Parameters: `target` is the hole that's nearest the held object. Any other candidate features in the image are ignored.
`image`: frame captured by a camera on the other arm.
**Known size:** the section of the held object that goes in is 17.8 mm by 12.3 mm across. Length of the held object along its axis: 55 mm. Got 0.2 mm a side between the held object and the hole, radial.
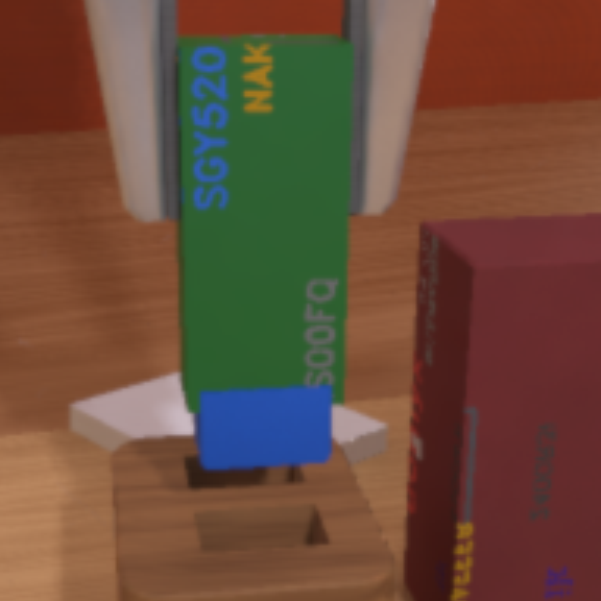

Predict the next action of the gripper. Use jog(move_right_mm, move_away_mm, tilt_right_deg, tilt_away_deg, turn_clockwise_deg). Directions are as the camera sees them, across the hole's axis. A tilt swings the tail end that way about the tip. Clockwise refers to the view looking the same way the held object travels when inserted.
jog(0.0, 0.0, 0, 0, 0)
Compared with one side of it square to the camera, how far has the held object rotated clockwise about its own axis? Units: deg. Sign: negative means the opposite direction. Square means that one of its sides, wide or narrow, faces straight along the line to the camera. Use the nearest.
-8
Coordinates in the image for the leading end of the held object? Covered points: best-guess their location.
(260, 448)
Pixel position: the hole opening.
(260, 527)
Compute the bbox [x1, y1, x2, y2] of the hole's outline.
[193, 503, 331, 553]
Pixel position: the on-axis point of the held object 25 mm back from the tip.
(260, 276)
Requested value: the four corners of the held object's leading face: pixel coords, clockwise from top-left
(196, 435), (312, 428), (328, 462), (204, 470)
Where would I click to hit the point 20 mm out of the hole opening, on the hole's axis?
(260, 398)
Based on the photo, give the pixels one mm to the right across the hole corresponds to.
7.0
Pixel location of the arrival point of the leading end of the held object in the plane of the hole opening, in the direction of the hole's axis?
(260, 527)
